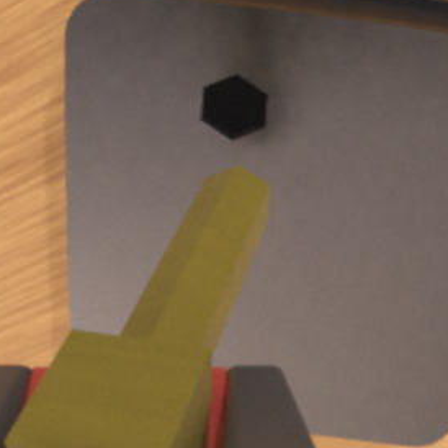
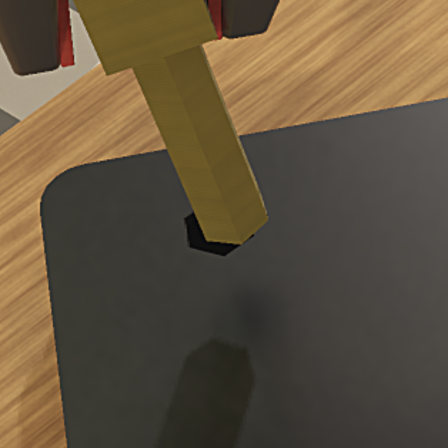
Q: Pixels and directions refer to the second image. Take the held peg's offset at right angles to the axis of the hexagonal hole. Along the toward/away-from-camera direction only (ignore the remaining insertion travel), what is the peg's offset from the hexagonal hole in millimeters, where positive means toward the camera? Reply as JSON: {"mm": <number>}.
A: {"mm": 8.9}
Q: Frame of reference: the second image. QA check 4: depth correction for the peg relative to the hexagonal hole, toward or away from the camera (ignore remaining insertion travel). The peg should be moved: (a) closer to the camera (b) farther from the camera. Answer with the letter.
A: b
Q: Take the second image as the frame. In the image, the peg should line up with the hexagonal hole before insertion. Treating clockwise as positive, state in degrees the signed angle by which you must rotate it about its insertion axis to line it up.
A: +5°
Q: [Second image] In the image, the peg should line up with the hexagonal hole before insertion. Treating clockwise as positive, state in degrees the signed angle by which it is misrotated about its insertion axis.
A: -5°
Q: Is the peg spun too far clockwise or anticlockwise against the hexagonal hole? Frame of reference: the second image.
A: anticlockwise
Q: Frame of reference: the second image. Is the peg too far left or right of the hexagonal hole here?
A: right
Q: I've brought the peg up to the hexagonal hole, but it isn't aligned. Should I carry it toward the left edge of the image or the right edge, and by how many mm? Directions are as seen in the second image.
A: The left edge, 2.5 mm
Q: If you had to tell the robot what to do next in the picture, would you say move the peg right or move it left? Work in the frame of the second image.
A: I'd say move it left.
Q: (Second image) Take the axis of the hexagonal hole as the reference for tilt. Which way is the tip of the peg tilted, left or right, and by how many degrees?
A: Right, 7 degrees
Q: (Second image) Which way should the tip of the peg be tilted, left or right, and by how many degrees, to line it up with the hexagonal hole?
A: Left, 7 degrees
